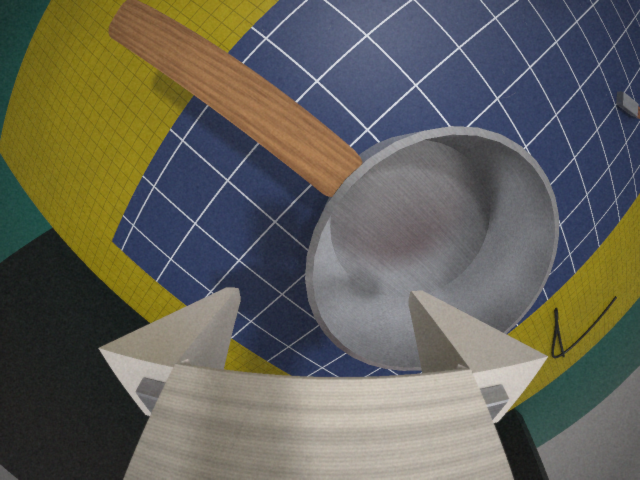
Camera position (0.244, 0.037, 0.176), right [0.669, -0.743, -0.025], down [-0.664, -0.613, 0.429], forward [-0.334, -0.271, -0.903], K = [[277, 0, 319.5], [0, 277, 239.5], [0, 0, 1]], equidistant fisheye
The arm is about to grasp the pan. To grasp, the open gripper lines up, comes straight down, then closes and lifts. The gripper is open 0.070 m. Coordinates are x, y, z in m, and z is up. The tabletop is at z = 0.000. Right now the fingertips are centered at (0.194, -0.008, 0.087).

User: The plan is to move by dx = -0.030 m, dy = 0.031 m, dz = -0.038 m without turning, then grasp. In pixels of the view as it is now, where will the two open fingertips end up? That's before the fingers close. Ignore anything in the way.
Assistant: (188, 251) and (310, 254)

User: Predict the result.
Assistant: A finger hits the pan on the way in.

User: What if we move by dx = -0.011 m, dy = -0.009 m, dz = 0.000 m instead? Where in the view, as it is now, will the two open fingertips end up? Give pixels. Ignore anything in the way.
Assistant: (242, 318) and (401, 321)

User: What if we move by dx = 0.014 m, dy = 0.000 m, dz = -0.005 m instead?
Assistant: (260, 265) and (431, 267)
